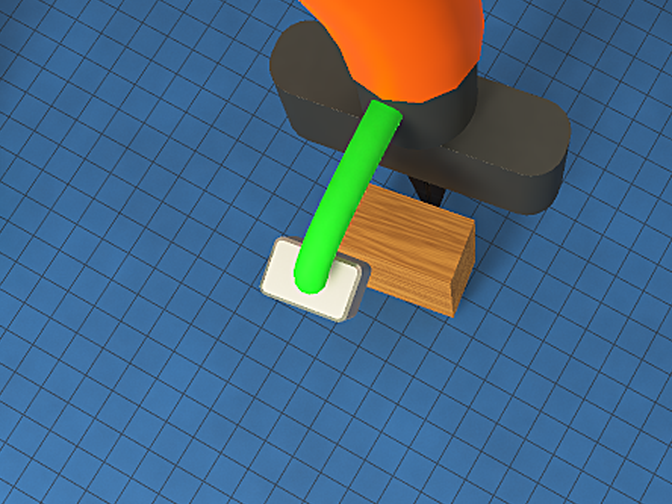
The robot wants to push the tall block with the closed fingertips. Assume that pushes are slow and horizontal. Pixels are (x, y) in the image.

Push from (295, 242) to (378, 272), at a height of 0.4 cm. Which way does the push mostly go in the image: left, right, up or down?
right

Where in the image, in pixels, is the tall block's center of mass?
(404, 250)

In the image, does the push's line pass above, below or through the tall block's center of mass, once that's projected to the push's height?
Below it

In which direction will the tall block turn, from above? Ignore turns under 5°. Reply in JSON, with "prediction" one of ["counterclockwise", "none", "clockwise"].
{"prediction": "counterclockwise"}
